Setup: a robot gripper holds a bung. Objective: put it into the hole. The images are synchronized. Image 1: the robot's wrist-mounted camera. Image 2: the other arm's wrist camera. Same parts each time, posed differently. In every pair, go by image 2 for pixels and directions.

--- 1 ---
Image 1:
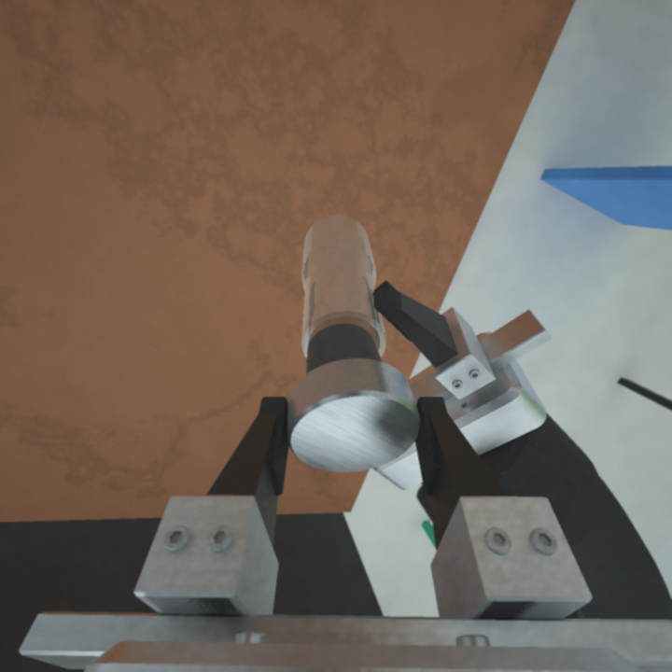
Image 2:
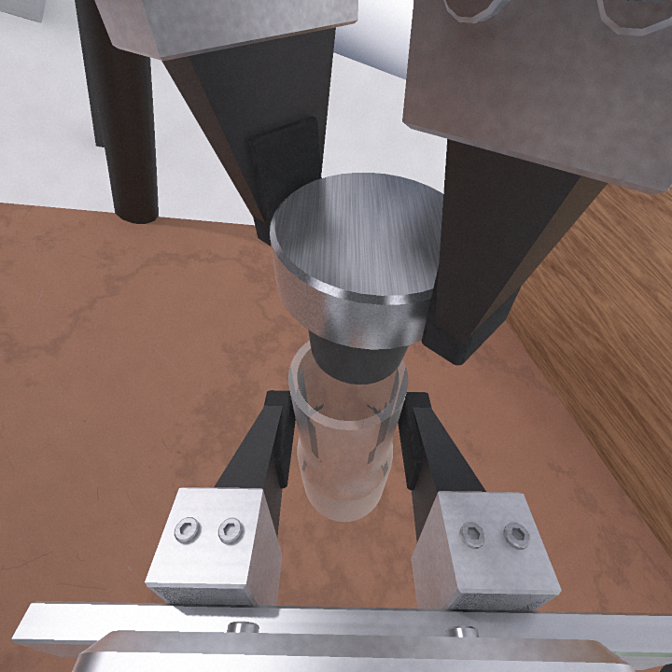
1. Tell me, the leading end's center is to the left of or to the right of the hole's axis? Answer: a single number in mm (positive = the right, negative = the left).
2.1

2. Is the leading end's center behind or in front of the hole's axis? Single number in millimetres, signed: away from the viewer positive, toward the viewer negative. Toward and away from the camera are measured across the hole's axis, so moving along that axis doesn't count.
4.5
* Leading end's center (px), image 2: [357, 343]

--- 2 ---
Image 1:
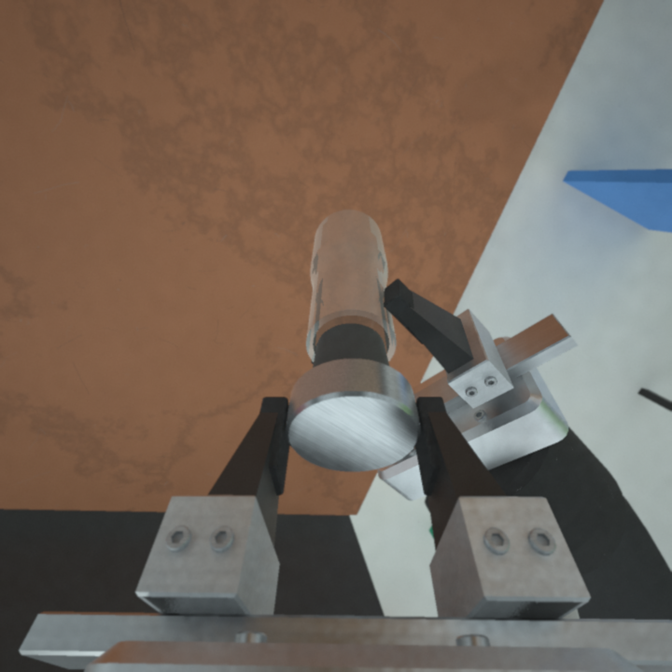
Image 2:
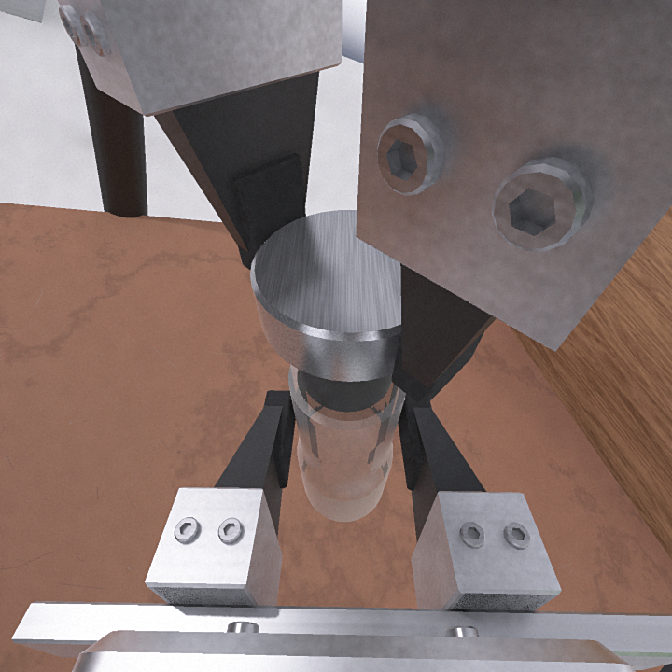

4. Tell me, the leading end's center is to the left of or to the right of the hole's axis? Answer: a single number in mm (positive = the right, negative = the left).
-0.5

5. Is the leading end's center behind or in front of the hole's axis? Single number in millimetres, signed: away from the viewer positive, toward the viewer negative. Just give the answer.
-0.1
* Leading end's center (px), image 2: [346, 370]

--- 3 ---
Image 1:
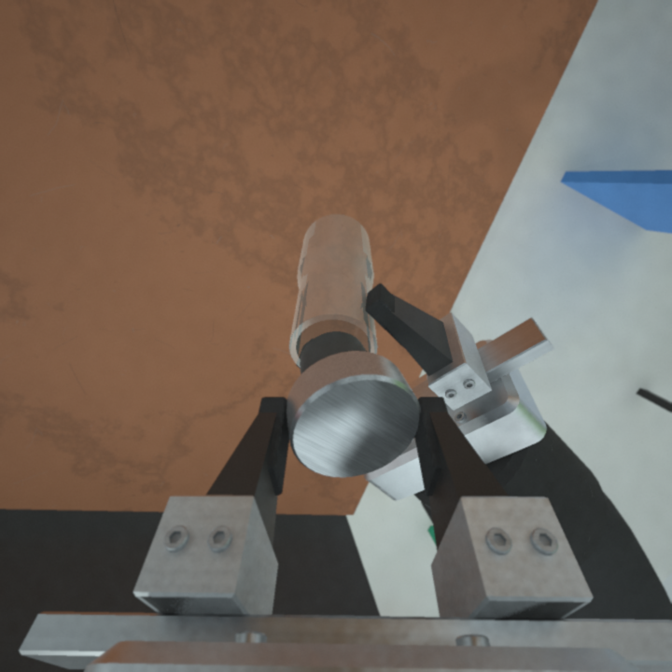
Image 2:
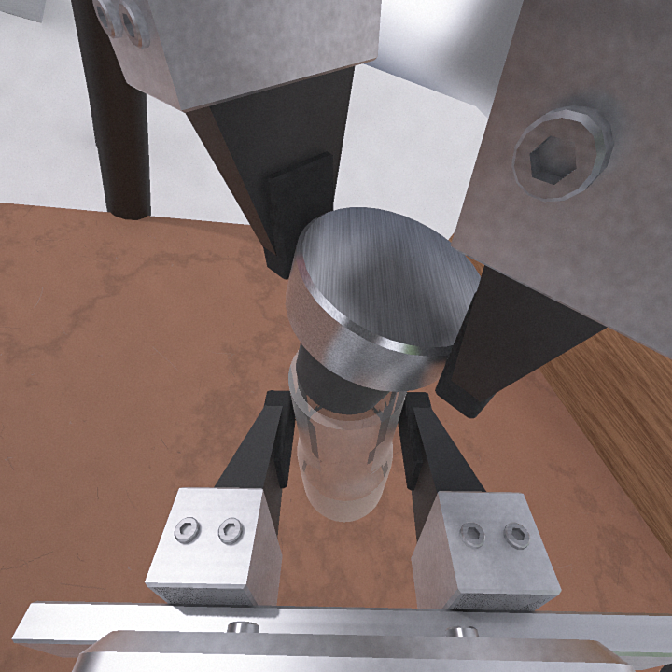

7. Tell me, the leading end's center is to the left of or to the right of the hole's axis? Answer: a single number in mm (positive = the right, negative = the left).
-1.6

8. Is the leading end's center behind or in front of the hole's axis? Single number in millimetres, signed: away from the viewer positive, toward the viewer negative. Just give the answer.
-1.7
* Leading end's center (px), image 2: [342, 370]

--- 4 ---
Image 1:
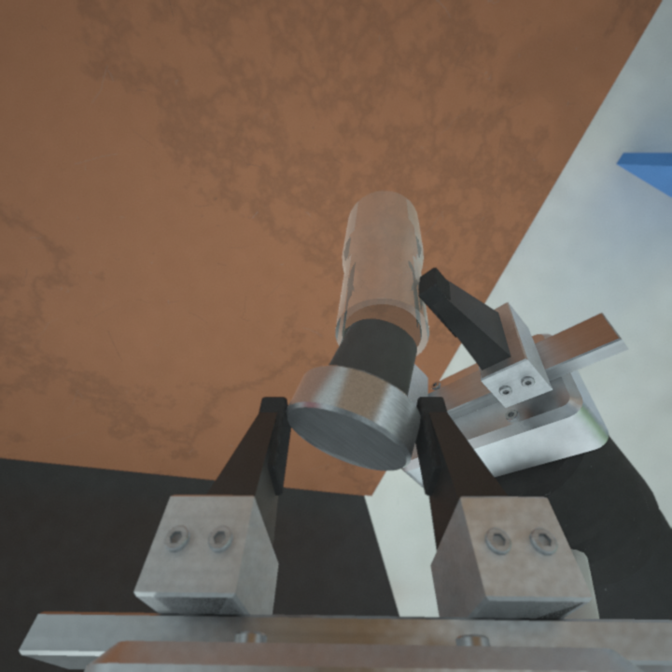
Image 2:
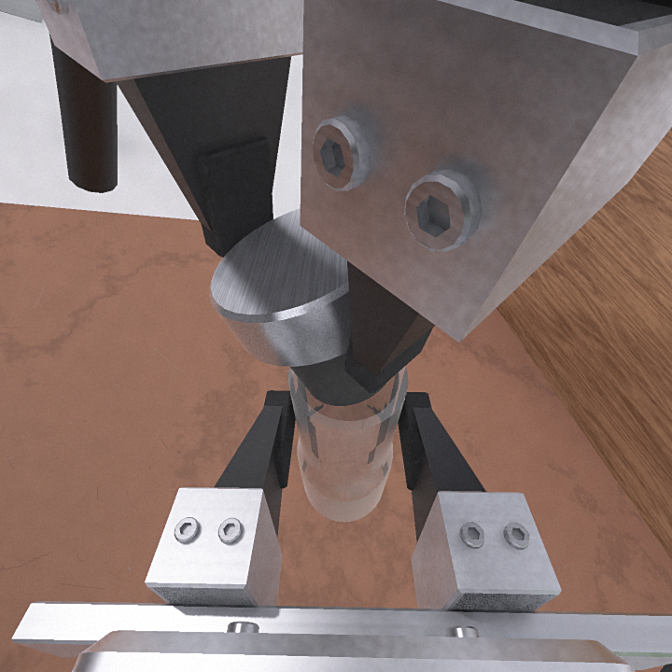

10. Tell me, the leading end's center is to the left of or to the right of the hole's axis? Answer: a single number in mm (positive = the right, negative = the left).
0.0

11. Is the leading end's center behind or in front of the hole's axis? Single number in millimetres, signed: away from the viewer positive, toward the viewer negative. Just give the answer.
0.0
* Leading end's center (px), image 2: [348, 365]
